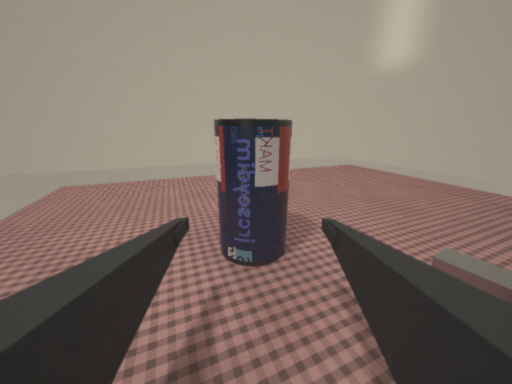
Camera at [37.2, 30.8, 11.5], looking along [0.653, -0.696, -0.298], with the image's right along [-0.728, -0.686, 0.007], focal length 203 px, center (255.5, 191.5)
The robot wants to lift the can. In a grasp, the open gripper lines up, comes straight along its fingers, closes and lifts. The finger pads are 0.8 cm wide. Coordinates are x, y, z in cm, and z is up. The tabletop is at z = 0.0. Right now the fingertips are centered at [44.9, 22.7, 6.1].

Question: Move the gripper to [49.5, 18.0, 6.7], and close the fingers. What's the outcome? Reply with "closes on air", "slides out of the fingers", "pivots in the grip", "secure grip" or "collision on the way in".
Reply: secure grip
